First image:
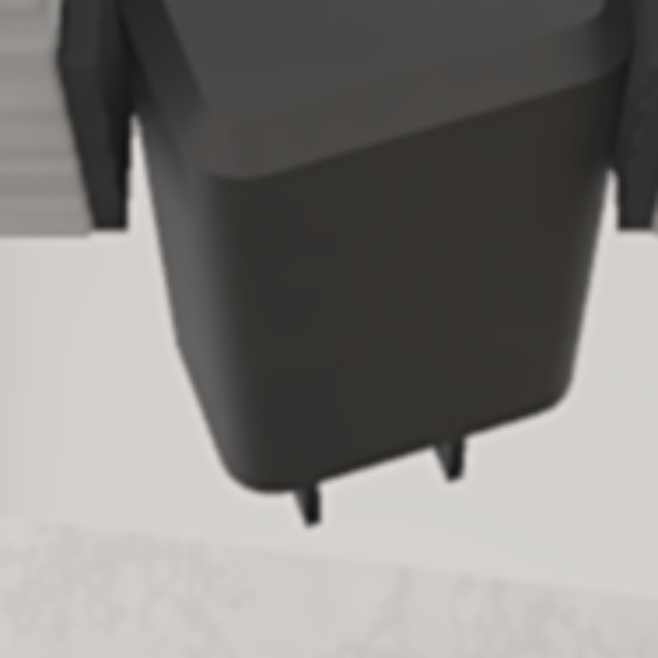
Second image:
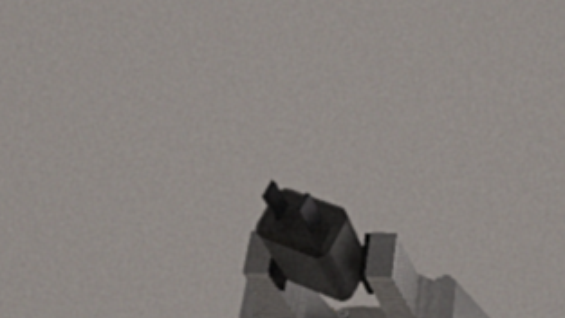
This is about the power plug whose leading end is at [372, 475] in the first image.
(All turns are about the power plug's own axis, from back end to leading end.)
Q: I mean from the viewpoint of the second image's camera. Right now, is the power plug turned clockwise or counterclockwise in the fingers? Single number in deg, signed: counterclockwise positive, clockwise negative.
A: -20
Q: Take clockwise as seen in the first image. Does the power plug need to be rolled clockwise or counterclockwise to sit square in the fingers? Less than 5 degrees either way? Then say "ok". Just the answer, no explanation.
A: Clockwise
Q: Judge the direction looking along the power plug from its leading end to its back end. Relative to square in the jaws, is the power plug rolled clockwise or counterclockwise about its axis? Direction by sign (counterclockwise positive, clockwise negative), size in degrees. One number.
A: -20
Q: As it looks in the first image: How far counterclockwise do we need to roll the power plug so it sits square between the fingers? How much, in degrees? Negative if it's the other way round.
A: -20
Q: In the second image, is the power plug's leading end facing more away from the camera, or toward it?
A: Toward
